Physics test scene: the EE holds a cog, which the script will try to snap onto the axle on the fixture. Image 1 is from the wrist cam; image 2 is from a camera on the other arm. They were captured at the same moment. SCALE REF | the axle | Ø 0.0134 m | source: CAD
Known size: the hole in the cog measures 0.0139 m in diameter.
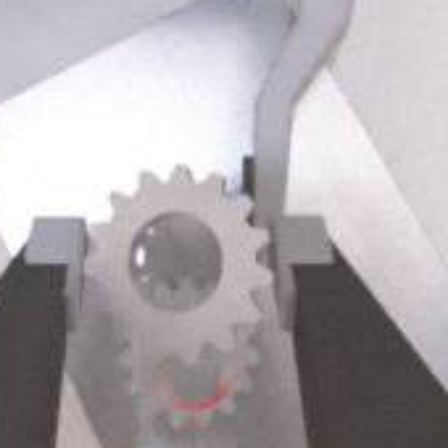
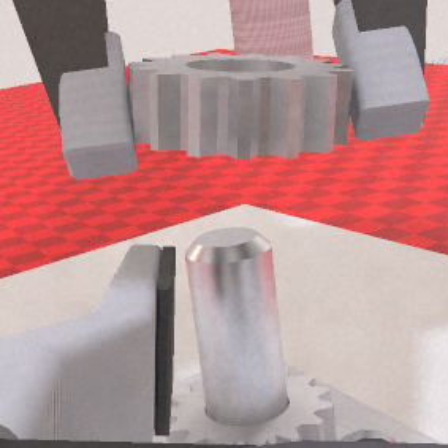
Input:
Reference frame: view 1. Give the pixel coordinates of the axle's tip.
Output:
(193, 369)
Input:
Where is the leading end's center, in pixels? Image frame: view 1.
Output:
(182, 261)
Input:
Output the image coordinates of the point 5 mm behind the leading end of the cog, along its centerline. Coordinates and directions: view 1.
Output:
(178, 261)
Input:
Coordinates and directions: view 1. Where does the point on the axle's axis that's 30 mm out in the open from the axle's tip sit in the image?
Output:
(201, 398)
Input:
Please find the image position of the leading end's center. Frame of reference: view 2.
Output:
(238, 136)
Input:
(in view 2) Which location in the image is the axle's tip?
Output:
(226, 236)
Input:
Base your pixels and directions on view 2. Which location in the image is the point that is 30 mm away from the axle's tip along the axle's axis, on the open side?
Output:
(202, 36)
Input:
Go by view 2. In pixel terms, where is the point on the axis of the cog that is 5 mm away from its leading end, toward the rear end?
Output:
(239, 96)
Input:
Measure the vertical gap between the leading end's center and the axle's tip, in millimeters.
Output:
18.6 mm
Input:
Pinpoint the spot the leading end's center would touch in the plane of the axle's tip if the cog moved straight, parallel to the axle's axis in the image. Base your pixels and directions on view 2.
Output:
(253, 271)
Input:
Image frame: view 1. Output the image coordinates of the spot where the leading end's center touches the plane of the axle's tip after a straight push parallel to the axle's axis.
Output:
(179, 259)
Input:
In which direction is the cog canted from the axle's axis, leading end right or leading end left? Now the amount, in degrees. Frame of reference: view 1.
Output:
Right, 7.9 degrees
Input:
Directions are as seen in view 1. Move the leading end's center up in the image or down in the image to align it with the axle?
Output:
Down
